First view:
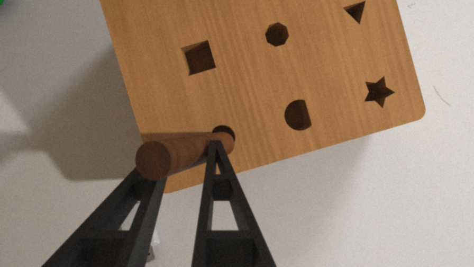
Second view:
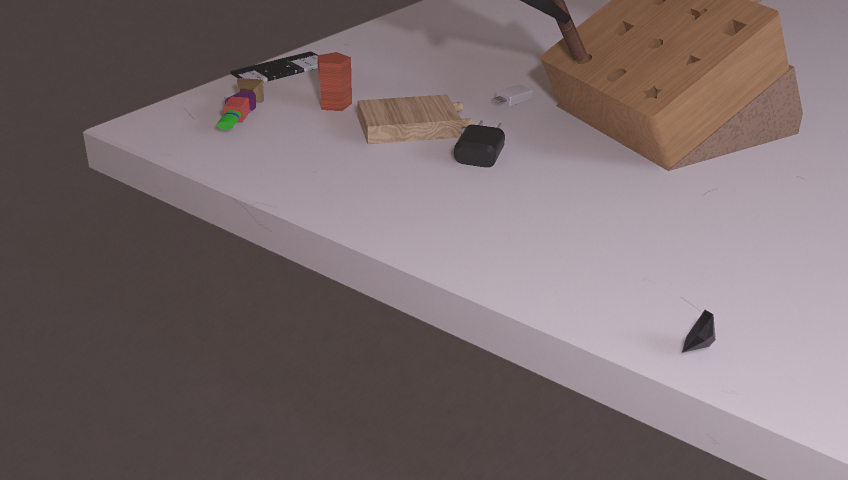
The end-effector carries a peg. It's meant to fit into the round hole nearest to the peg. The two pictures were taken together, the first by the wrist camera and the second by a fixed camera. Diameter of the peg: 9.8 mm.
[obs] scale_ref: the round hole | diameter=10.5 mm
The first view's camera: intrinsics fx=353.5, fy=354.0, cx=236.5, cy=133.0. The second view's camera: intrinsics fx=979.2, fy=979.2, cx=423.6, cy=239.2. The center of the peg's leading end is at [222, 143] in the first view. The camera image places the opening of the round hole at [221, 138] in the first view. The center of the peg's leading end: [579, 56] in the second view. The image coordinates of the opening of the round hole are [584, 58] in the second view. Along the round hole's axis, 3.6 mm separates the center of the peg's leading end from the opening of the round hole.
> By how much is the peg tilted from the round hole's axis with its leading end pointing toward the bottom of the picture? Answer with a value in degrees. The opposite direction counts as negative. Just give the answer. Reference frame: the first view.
-0.1

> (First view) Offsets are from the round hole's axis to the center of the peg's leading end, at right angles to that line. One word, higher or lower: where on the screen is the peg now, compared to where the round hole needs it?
lower

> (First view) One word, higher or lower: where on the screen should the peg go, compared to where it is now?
higher
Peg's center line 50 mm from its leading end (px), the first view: [167, 157]
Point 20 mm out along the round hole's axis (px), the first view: [219, 141]
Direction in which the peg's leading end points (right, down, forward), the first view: [0.26, -0.04, 0.97]
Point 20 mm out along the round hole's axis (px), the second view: [575, 35]
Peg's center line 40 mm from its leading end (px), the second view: [556, 2]
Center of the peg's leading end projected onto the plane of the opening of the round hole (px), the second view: [581, 60]
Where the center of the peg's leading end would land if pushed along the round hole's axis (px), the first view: [223, 143]
